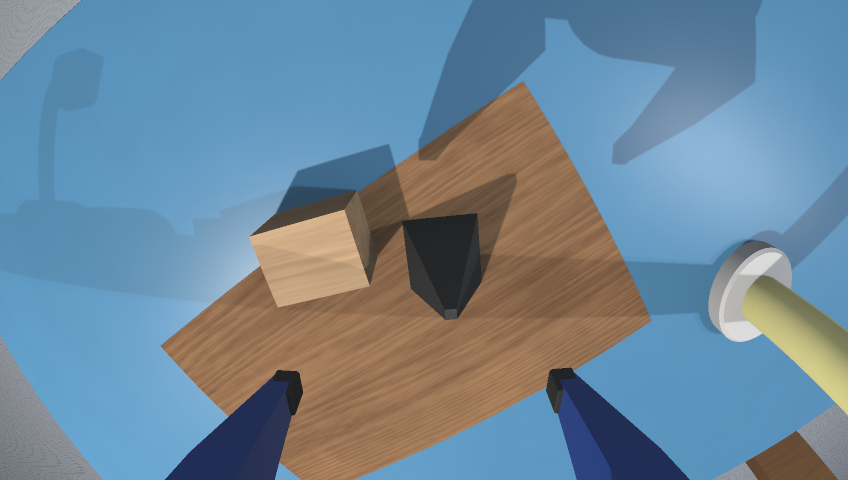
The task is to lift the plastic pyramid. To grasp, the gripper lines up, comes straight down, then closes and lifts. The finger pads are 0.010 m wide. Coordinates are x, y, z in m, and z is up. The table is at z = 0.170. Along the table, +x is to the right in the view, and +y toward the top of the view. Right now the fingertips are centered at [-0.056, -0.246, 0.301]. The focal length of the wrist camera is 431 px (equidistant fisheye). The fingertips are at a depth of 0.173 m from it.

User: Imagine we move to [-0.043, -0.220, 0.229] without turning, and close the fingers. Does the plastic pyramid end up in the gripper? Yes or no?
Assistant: No

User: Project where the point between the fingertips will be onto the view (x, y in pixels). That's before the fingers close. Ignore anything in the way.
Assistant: [447, 263]

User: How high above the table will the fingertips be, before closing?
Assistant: 0.059 m
